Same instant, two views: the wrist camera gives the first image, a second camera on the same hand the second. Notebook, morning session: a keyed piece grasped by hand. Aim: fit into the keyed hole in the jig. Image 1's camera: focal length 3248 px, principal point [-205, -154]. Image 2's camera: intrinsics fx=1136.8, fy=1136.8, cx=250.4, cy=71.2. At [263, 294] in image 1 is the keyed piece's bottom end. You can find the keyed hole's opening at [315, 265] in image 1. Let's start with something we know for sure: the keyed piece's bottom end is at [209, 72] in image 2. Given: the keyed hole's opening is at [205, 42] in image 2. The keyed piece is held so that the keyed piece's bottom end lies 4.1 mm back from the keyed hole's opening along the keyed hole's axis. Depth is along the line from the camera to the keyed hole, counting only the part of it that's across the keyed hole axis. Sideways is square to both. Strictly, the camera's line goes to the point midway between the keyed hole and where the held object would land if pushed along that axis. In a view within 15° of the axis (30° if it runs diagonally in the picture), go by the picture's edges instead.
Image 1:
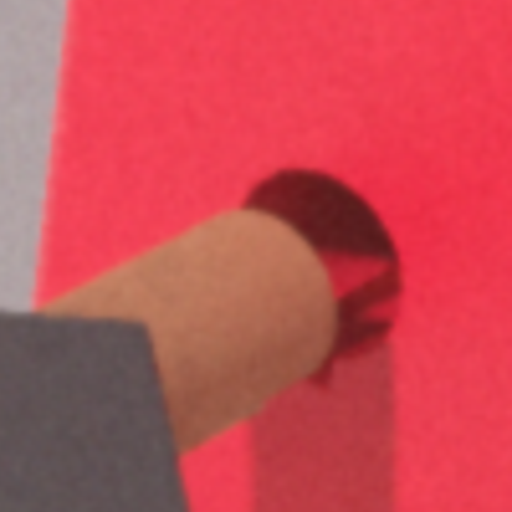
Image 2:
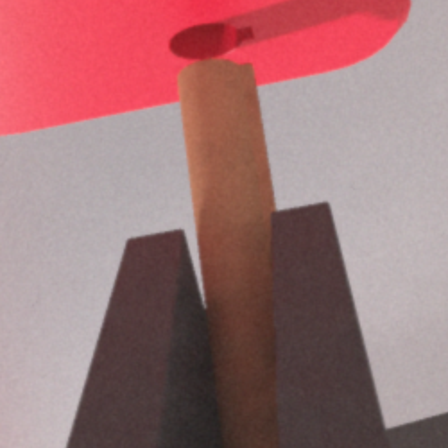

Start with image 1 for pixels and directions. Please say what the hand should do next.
It's lined up and straight, so guide it straight in.
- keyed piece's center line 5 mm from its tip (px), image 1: [195, 331]
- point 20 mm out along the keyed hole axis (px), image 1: [32, 423]
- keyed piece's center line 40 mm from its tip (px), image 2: [258, 425]
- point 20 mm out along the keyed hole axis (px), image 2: [228, 200]
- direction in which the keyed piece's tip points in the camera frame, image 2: [-0.14, -0.88, 0.45]
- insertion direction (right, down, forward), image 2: [-0.14, -0.88, 0.45]
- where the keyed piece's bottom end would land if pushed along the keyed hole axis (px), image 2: [205, 42]
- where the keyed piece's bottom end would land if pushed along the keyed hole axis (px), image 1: [316, 264]
